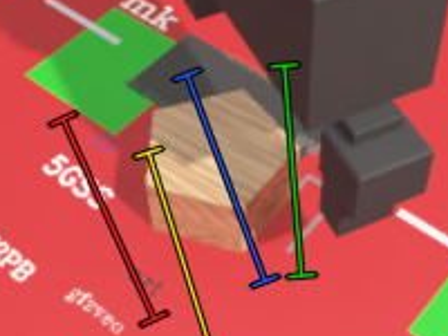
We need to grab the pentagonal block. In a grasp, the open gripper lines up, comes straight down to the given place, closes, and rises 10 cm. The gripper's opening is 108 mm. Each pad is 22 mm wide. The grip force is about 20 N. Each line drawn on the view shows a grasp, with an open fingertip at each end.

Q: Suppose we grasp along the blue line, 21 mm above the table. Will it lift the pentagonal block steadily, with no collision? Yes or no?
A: Yes
